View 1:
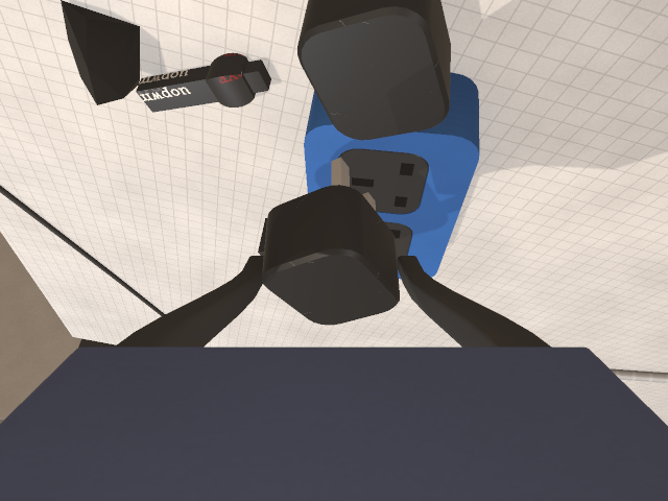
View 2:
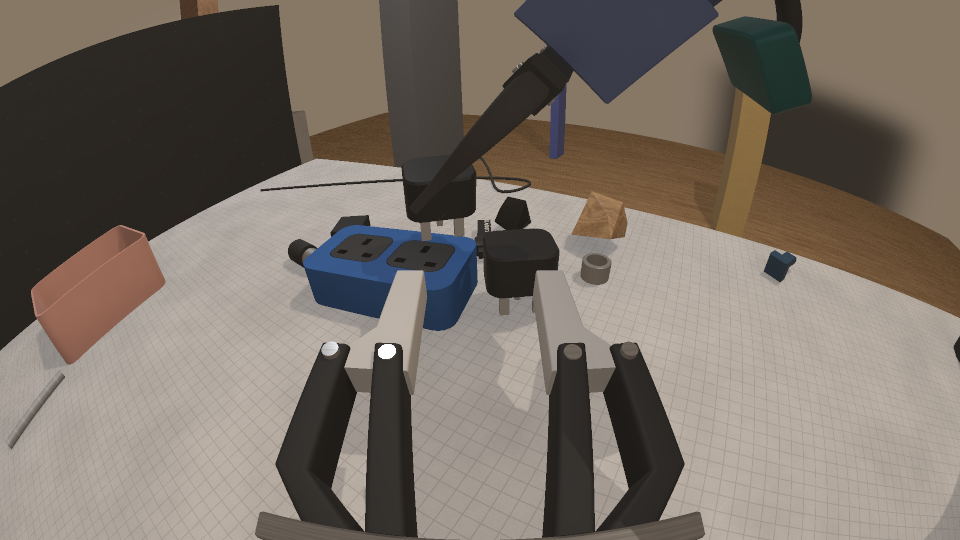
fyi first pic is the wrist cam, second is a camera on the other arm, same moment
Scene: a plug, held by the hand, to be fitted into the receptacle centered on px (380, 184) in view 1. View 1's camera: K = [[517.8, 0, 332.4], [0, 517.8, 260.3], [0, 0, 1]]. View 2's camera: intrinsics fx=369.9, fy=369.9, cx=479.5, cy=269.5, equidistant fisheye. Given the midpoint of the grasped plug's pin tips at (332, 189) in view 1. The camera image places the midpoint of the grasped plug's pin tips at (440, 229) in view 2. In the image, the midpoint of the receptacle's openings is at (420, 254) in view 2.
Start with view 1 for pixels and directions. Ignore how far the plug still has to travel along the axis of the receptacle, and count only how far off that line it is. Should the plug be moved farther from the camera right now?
Yes

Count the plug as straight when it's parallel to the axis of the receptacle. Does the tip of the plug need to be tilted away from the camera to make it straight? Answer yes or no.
no

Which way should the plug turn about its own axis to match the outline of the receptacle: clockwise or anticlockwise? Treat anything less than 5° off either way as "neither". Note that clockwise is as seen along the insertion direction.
clockwise

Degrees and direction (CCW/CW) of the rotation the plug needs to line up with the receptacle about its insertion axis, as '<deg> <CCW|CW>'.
30 CW
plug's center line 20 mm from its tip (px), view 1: (332, 230)
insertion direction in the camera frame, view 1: [0.12, -0.87, 0.47]
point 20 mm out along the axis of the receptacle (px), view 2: (417, 228)
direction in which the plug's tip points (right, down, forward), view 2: [-0.02, 0.75, 0.67]
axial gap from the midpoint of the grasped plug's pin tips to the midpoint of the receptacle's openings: 11 mm
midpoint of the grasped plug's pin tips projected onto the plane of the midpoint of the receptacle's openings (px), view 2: (442, 243)
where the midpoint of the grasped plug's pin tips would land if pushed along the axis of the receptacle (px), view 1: (336, 167)

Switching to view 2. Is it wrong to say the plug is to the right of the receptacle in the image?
No

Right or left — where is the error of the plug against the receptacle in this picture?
Right
